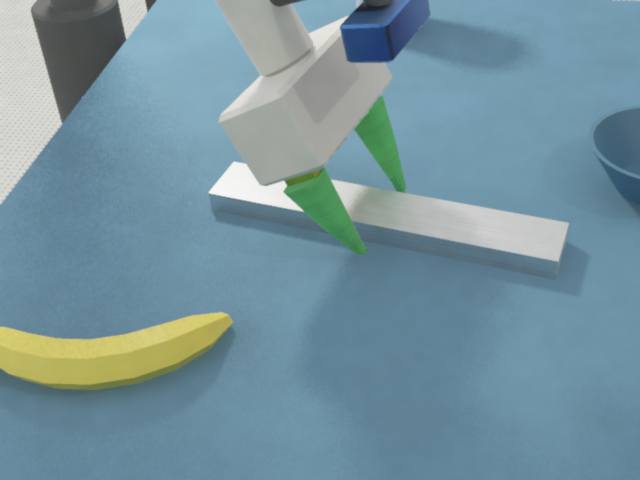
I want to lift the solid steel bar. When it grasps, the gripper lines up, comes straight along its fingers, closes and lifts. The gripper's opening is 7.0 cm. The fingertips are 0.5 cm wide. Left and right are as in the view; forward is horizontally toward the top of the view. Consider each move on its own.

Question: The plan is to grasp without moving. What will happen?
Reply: It's held firmly, and lifts cleanly.

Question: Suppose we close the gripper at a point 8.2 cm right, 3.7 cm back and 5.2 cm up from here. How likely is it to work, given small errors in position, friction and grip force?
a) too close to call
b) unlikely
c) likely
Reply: b

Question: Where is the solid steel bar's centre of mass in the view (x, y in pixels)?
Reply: [381, 216]

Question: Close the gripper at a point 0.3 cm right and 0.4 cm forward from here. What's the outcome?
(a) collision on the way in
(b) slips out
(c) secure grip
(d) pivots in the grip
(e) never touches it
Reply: c

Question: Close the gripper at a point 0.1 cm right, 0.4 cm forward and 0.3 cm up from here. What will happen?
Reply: It's held firmly, and lifts cleanly.

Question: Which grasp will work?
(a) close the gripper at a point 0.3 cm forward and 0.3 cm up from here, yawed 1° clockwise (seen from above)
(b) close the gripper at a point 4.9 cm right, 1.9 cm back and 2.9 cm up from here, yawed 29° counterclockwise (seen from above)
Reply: (a)

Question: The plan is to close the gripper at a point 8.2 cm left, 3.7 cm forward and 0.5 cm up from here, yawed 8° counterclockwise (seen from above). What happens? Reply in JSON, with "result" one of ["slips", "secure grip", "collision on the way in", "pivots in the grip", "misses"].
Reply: {"result": "pivots in the grip"}

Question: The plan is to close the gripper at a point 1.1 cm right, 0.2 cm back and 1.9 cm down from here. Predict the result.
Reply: A finger hits the table on the way in.

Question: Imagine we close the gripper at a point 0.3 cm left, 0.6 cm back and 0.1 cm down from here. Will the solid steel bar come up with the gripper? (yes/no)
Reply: yes

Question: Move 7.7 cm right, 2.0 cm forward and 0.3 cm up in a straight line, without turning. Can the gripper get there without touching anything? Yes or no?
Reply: No

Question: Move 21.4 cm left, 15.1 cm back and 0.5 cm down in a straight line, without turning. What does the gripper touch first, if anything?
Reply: The solid steel bar
